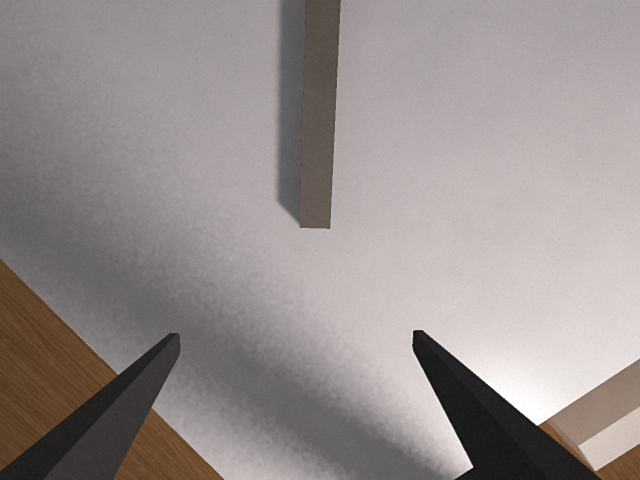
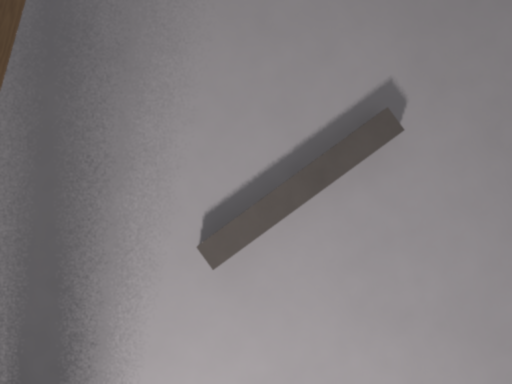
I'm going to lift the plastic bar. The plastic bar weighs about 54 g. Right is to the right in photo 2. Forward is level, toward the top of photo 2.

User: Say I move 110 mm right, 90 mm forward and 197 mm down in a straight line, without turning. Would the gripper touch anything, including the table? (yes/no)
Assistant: yes
